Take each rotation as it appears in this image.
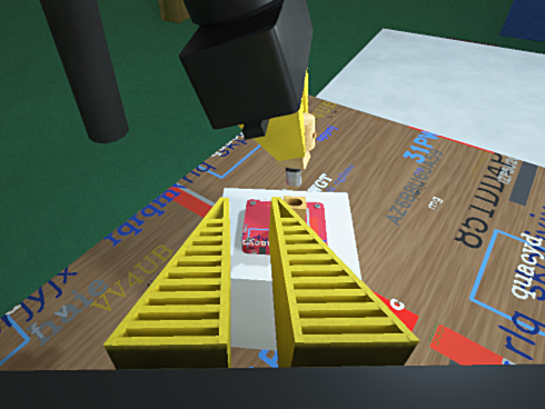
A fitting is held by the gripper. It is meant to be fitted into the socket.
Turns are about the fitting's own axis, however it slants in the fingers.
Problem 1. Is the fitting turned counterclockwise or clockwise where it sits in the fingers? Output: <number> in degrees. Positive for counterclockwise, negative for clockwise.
-10
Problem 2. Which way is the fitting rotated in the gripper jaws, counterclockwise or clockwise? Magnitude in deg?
Clockwise, 10°
